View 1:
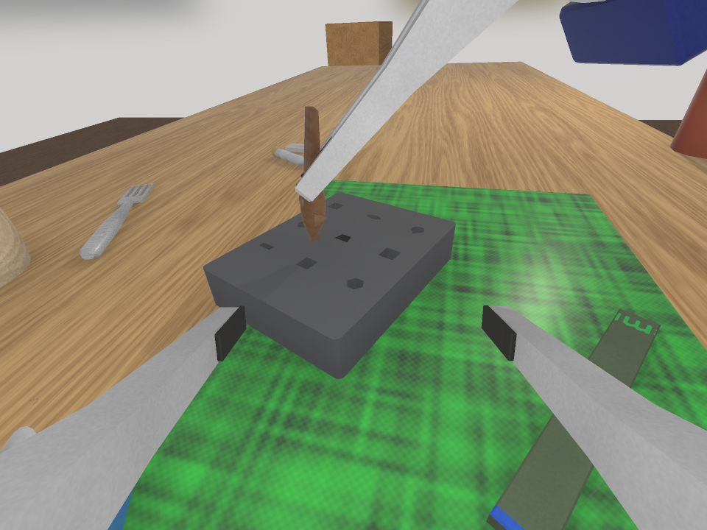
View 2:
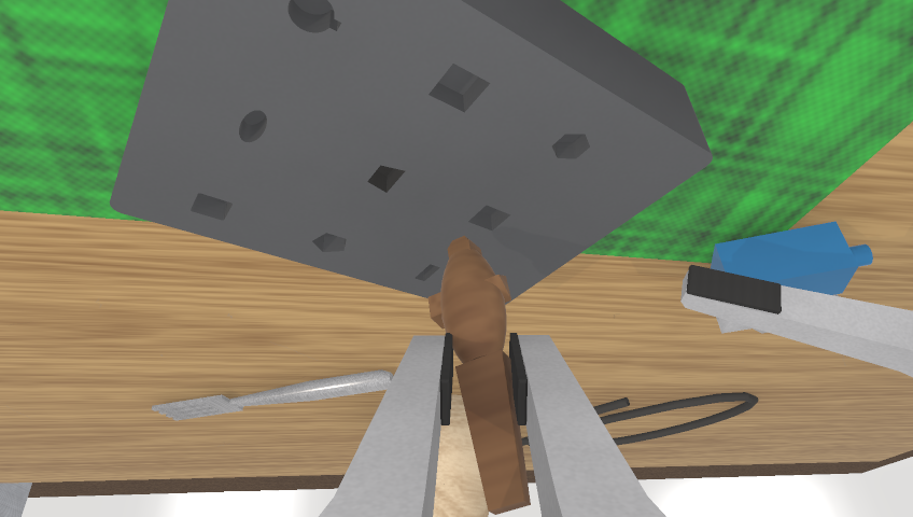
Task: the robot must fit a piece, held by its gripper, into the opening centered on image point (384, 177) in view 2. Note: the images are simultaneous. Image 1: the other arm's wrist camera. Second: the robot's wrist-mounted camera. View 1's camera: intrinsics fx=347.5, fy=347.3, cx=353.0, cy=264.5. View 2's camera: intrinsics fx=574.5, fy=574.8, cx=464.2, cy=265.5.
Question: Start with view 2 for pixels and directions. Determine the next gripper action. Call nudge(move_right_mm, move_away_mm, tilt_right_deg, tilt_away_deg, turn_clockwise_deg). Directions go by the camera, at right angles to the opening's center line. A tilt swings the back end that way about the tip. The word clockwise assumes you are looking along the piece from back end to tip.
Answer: nudge(-16.4, -12.8, -4, 6, -30)
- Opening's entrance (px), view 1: (343, 237)
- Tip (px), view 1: (313, 239)
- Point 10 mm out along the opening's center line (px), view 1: (342, 220)
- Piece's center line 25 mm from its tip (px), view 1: (312, 192)
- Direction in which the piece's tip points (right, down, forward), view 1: [-0.06, 0.77, 0.63]
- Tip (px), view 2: (460, 241)
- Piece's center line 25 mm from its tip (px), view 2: (477, 333)
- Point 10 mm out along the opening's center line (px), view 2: (384, 214)
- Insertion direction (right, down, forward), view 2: [-0.07, -0.84, 0.54]
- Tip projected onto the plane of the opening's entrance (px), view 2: (458, 212)
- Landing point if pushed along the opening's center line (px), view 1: (315, 254)

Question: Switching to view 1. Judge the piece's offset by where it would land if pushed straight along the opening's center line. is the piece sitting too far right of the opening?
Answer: no

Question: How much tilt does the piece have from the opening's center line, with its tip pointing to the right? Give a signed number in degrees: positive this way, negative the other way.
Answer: -5

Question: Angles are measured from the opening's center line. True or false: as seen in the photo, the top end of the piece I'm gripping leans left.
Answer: False
